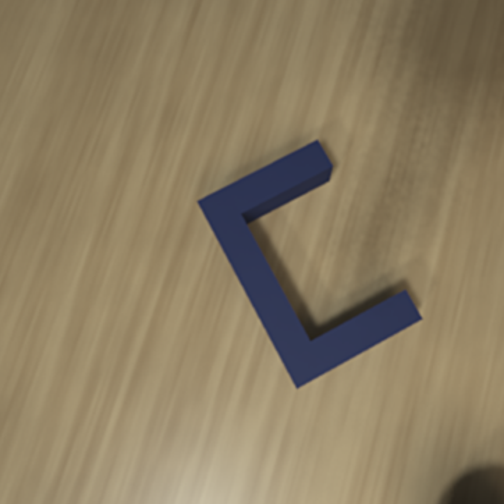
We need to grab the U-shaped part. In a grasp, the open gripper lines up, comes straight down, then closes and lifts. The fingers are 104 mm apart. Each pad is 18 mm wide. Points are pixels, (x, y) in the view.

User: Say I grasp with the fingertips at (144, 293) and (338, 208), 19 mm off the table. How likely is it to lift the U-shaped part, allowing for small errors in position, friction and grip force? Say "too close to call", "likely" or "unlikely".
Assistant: too close to call
